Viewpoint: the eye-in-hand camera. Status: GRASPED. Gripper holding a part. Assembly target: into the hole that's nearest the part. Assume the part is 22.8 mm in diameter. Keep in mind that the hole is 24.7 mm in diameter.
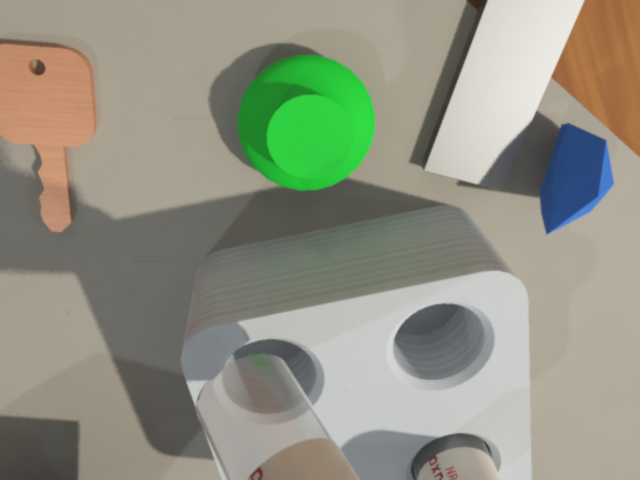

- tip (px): (242,388)
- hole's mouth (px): (269,382)
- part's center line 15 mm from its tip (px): (269,438)
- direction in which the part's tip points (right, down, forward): [-0.48, -0.56, 0.68]
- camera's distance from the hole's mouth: 16.1 cm
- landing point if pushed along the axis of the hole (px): (243,351)
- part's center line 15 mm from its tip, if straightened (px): (240,435)
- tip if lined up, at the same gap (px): (270,420)
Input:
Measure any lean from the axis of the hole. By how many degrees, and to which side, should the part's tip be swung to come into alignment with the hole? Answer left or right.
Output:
24 degrees, right
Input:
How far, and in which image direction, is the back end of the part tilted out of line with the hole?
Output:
24° to the right
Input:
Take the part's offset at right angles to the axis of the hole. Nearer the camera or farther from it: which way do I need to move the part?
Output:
Farther from it.
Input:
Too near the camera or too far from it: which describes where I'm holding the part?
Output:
Too near the camera.
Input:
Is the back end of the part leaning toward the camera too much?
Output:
No
